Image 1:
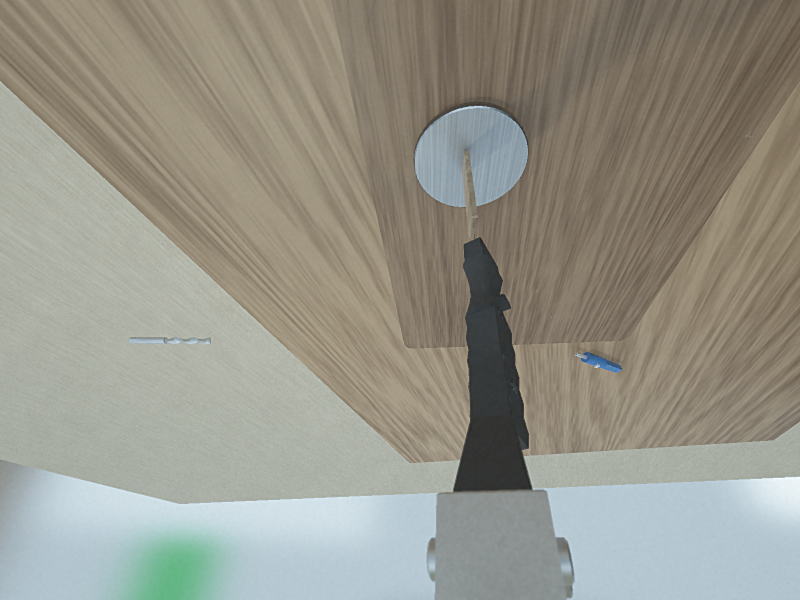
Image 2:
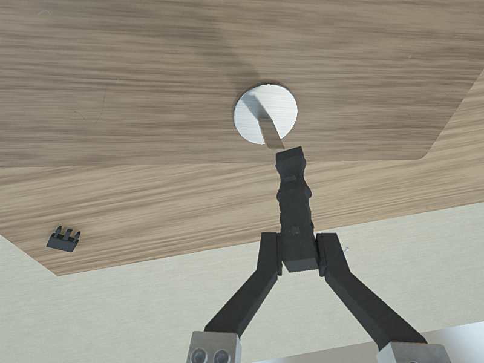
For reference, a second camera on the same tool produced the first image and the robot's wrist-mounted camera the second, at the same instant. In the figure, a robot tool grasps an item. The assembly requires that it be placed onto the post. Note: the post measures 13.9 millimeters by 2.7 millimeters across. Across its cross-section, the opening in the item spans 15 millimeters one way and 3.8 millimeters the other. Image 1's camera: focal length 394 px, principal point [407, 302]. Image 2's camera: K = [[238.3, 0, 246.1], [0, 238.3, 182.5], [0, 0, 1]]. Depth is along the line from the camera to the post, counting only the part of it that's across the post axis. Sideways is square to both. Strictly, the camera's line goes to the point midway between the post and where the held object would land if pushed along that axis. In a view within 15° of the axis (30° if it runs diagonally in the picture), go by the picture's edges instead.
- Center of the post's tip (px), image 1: [473, 228]
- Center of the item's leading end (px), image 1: [481, 256]
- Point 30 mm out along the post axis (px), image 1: [479, 279]
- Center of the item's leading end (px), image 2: [289, 153]
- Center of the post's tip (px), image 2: [276, 149]
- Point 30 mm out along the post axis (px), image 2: [285, 173]
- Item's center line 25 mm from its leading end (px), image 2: [291, 175]
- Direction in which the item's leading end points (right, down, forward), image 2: [0.07, -0.68, 0.73]
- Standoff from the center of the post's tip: 10 mm
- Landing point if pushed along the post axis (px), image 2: [286, 146]
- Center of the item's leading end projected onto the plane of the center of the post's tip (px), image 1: [479, 240]
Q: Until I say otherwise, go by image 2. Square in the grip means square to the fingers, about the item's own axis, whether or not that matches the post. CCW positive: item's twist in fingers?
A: +18°
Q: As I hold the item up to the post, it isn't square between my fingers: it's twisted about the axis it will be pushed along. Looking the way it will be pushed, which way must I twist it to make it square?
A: Clockwise
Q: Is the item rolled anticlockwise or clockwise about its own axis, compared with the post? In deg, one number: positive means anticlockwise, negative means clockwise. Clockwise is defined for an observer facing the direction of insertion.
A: 30
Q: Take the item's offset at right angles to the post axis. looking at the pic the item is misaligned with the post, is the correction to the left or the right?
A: to the left
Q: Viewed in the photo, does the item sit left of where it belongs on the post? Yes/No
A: No
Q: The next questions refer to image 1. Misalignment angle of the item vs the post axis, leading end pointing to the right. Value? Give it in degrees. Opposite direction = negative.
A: 1
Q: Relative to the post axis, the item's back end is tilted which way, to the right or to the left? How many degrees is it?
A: 1° left
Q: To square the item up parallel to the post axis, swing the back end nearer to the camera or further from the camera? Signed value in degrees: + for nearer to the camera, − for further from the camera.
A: -11
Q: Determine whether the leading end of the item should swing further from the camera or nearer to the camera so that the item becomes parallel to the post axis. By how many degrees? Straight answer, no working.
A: 11° nearer
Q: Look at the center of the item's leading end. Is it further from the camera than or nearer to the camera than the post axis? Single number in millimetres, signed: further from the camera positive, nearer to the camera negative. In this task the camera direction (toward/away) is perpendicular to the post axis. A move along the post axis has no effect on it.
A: 8
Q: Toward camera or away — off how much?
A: 8 mm away from the camera.
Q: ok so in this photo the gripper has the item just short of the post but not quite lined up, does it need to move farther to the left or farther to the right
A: farther to the left
